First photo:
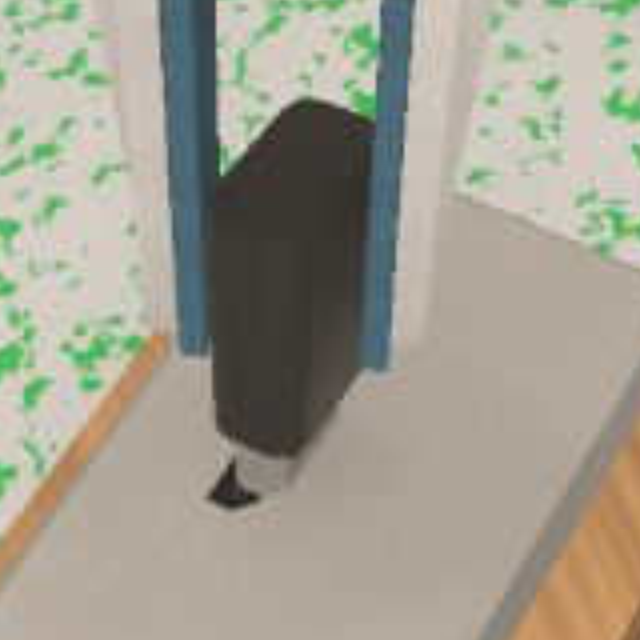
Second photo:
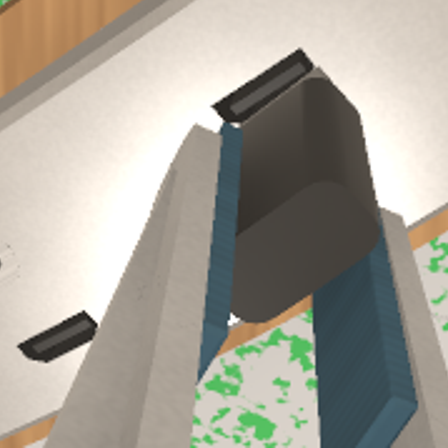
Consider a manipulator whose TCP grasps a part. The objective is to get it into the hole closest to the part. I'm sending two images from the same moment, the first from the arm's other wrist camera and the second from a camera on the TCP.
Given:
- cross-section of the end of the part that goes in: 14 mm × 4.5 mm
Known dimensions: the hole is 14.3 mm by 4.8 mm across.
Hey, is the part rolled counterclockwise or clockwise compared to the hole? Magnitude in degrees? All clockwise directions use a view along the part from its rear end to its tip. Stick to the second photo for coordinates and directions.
2° counterclockwise

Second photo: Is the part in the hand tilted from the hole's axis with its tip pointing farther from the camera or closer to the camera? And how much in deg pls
6° farther

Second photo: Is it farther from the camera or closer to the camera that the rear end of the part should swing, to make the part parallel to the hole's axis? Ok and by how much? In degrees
6° farther

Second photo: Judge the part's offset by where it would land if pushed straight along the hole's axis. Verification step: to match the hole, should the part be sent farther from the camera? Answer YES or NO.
NO

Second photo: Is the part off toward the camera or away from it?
away

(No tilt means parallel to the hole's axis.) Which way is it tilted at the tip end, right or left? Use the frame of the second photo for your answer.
left

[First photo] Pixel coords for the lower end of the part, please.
[293, 446]

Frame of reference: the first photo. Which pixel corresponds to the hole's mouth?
[264, 453]

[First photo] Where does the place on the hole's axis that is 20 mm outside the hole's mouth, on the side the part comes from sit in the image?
[241, 337]

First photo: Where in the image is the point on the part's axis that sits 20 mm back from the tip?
[294, 308]

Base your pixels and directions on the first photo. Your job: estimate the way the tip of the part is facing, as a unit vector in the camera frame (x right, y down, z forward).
[-0.06, 0.55, 0.83]

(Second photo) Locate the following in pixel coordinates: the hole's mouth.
[266, 91]

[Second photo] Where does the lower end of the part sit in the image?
[285, 111]

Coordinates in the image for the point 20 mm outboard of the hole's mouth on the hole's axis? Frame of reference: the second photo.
[241, 165]

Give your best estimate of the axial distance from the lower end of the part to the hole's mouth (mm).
2

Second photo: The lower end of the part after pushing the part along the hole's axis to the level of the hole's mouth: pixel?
[287, 104]

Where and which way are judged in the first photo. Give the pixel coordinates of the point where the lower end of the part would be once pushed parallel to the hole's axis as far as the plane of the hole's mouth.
[295, 456]
